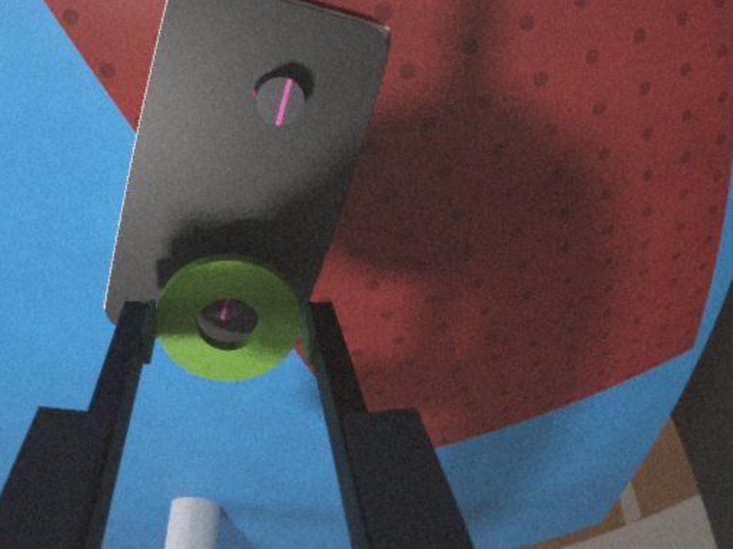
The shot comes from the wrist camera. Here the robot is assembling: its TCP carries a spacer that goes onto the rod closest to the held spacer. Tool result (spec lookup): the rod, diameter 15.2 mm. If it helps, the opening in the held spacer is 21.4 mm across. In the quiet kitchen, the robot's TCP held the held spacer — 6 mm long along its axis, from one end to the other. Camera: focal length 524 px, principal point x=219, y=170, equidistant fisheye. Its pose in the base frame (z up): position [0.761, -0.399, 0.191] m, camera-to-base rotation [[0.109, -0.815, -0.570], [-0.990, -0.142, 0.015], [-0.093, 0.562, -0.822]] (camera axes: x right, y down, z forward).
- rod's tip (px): x=223, y=301
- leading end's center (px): x=228, y=316
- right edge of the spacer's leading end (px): x=298, y=316
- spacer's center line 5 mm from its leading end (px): x=228, y=324
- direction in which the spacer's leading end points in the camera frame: [0.02, -0.28, 0.96]
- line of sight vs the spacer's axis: 32°
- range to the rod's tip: 18.8 cm
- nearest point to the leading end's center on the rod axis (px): x=223, y=309
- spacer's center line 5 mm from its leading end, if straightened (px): x=228, y=324
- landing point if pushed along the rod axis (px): x=228, y=307
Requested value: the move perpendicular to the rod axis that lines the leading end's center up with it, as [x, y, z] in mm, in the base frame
[2.5, 2.0, -0.8]
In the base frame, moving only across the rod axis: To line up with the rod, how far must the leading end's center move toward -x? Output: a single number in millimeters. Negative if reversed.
-2.5
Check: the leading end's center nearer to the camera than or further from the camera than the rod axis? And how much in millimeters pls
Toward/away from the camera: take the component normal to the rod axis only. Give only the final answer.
2.8 mm further
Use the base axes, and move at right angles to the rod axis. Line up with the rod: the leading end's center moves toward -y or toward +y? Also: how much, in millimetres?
2.0 mm +y
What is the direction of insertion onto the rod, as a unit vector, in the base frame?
[-0.32, 0.04, -0.95]
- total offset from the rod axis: 3.3 mm
